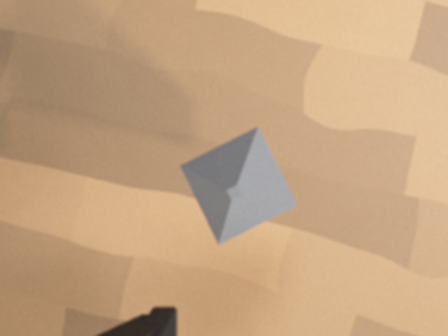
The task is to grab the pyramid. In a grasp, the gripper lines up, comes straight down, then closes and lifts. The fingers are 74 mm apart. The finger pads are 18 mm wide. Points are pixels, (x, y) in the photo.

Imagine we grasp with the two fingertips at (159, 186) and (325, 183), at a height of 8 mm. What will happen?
It slips out of the fingers as they lift.
